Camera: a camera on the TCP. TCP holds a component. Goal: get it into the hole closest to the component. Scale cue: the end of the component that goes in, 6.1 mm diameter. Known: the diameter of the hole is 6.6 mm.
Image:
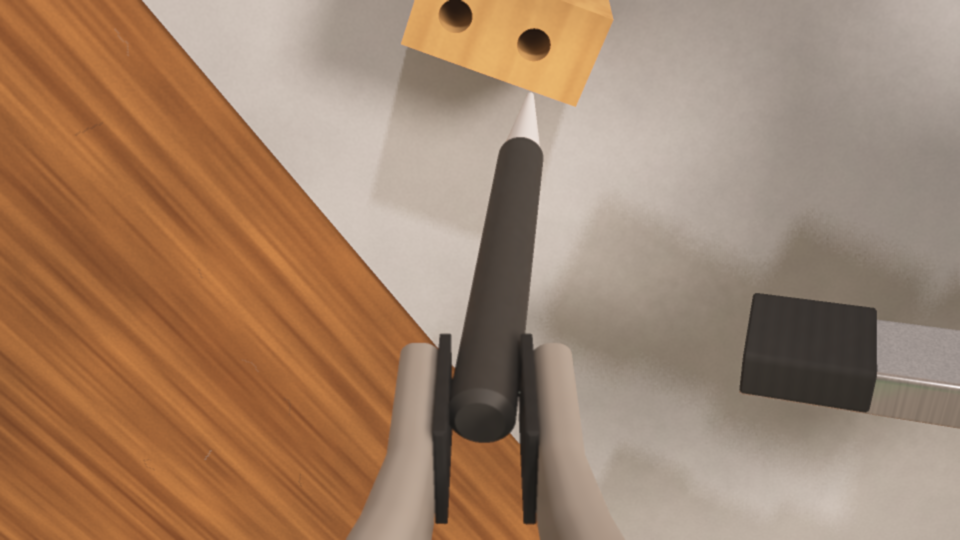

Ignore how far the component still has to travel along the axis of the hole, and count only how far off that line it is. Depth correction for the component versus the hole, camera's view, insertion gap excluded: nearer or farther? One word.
nearer

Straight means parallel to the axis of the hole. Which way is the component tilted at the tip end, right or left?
Right
